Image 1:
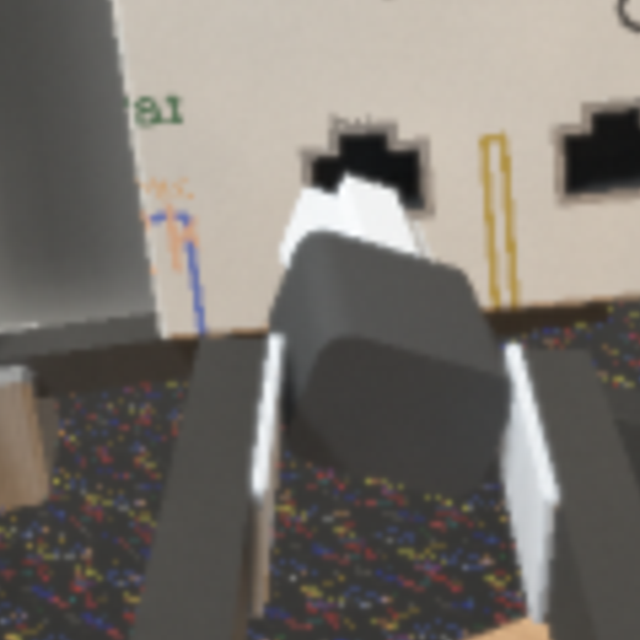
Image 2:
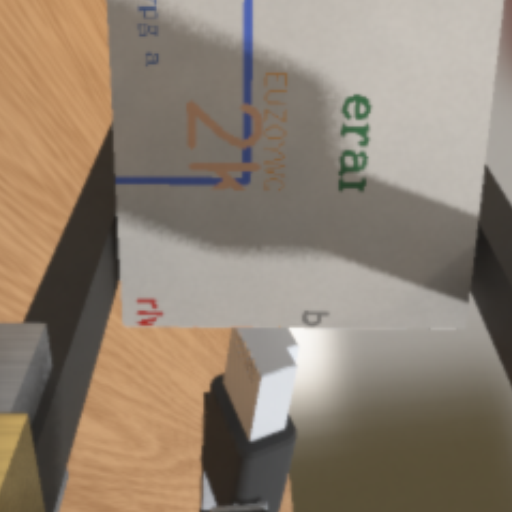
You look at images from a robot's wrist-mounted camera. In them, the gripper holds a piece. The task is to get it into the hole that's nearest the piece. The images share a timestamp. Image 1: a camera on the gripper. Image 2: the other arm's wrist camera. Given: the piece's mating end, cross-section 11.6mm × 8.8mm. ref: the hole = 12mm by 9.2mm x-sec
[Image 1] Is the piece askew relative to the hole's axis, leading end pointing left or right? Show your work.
Leading end at x=349, y=233
30 mm back along its center line: x=393, y=387
If it were straight, that would be at x=347, y=350
The difference has a component of 45.2 px right
At about 12.99 px/mm, that's 45.2 / 12.99 = 3.5 mm
Its rear end leans asin(3.5 / 30) = 7° that way, so its leading end points left
Answer: left

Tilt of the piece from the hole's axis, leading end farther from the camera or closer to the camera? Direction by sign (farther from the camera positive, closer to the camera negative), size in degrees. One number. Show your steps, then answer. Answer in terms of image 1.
Leading end at x=349, y=233
30 mm back along its center line: x=393, y=387
If it were straight, that would be at x=347, y=350
The difference has a component of 39.0 px farther from the camera
At about 12.04 px/mm, that's 39.0 / 12.04 = 3.2 mm
Its rear end leans asin(3.2 / 30) = 6° that way, so its leading end points closer to the camera
Answer: -6

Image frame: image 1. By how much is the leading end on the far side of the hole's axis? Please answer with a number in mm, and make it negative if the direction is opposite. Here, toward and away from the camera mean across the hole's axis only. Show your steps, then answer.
Image 1: leading end at x=349, y=233, hole at x=367, y=183
Image 2: leading end at x=264, y=341, hole at x=258, y=218
Let g be the gap along the axis, d the offset away from image 1's camera, and s the offset to the right in image 1
s ≈ -1.9 mm
In image 1 it looks 4.7 mm out along the axis: 0.27 g + 0.96 d + 0.02 s = 4.7
In image 2 it looks 19.6 mm out along the axis: 0.85 g + 0.05 d - 0.52 s = 19.6
Solving: g = 22.0 mm, d = -1.2 mm
Answer: -1.2

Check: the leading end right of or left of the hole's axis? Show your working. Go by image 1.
Leading end at x=349, y=233, hole at x=367, y=183
Gap along the axis ≈ 22.0 mm
Pushed straight in, it lands at x=350, y=173
Its miss has a component of 17.3 px left
Scale that way ≈ 9.15 px/mm
Offset = 17.3 / 9.15 = 1.9 mm
Answer: left

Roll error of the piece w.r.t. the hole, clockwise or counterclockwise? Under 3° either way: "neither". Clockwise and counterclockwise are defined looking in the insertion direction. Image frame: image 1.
clockwise

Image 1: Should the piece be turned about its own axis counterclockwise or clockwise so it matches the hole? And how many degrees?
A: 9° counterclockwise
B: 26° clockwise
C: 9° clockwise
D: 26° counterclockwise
D
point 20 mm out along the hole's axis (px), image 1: x=369, y=238
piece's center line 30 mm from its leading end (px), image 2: x=242, y=463
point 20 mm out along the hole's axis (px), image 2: x=256, y=323
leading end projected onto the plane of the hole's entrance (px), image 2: x=266, y=224

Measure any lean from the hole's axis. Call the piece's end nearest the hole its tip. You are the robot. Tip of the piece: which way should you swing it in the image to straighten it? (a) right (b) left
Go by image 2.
b

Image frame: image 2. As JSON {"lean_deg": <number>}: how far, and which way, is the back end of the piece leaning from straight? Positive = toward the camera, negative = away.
{"lean_deg": -6}
